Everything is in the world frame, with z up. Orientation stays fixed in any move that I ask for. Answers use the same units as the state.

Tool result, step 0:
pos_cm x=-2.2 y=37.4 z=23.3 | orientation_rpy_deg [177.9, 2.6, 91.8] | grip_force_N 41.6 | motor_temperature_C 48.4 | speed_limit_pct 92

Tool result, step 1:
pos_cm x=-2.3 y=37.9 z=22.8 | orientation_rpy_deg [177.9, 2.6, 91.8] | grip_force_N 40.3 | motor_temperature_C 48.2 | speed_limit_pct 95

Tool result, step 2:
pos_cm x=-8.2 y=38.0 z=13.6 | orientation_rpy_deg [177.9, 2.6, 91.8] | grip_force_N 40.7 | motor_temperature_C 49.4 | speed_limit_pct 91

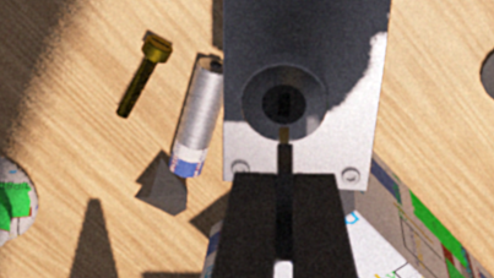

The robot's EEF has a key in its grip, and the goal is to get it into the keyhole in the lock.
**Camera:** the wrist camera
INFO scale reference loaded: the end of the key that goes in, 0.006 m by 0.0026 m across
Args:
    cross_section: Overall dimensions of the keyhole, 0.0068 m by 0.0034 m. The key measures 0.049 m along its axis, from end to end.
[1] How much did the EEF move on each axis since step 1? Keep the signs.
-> x=-5.9 y=0.1 z=-9.2

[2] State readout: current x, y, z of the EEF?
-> x=-8.2 y=38.0 z=13.6

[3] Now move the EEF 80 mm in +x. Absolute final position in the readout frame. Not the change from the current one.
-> x=-0.2 y=38.0 z=13.6

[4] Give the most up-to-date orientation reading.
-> [177.9, 2.6, 91.8]

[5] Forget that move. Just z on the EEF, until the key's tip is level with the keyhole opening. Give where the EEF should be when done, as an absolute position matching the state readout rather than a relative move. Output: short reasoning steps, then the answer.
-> Now at x=-8.2 y=38.0 z=13.6
Move by x=0.0 y=0.0 z=-0.4
x: -8.2 + 0.0 = -8.2
y: 38.0 + 0.0 = 38.0
z: 13.6 - 0.4 = 13.2
Answer: x=-8.2 y=38.0 z=13.2
